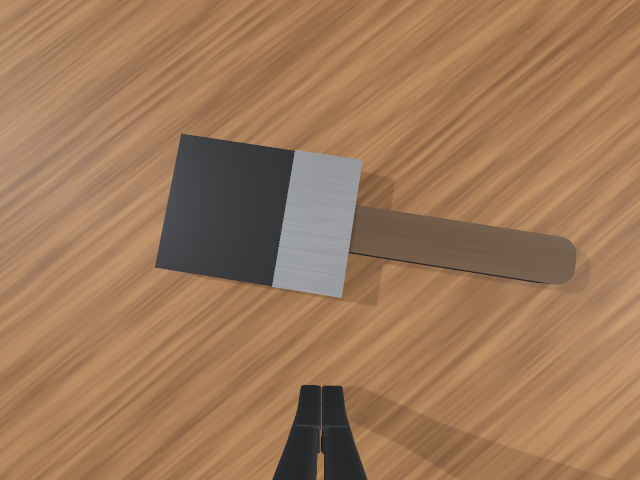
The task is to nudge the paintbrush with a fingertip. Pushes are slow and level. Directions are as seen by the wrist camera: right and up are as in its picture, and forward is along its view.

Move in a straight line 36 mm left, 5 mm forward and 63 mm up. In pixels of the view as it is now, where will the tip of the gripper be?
(229, 229)

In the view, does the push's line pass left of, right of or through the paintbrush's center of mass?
Left of it

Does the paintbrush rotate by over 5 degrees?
Yes.
